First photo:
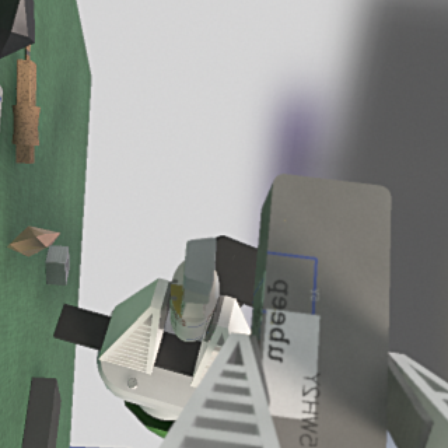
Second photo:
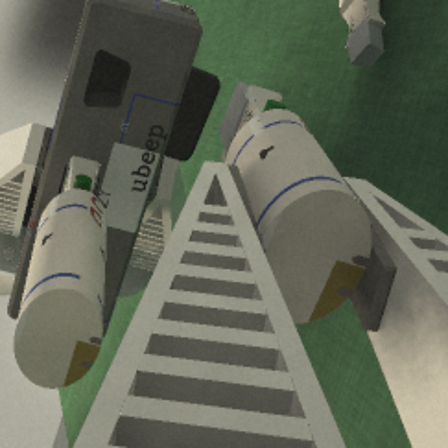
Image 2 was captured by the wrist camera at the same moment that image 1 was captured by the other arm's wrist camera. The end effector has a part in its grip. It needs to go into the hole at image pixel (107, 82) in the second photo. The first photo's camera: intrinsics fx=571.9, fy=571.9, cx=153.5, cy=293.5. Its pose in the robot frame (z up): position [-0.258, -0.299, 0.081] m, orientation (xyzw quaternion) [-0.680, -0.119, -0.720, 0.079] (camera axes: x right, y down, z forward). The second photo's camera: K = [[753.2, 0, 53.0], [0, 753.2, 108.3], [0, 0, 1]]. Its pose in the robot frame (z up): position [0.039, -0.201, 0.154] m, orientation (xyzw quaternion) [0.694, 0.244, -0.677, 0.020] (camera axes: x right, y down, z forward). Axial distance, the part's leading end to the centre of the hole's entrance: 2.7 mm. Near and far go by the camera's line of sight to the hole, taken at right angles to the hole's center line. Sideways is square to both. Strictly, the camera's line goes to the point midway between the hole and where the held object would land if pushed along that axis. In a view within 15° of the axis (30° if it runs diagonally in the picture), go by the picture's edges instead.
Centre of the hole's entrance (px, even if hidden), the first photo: (325, 279)
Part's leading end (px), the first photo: (200, 259)
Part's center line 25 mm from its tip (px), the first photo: (195, 284)
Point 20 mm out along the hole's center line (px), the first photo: (304, 300)
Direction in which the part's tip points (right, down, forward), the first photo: [-0.03, -0.23, -0.97]
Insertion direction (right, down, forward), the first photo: [0.01, -0.28, -0.96]
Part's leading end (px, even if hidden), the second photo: (243, 112)
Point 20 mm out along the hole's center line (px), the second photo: (105, 112)
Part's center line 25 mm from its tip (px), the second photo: (261, 150)
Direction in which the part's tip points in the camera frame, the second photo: [0.10, -0.29, 0.95]
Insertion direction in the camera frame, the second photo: [0.09, -0.35, 0.93]
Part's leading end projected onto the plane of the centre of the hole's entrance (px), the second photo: (242, 108)
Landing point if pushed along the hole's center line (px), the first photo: (201, 256)

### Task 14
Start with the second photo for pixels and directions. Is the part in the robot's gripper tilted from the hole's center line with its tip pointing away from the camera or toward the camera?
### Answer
Away

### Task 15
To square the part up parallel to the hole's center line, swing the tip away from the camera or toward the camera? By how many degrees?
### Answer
3° toward

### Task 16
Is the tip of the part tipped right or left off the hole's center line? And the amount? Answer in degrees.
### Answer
0°

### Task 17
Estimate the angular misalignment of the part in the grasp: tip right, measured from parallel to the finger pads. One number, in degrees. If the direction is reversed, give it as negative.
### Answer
1

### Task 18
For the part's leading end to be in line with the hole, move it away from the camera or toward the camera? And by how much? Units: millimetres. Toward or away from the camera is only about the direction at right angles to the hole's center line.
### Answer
12.2 mm toward

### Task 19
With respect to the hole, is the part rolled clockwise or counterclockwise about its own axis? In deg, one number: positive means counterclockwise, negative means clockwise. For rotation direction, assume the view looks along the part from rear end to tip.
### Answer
-2
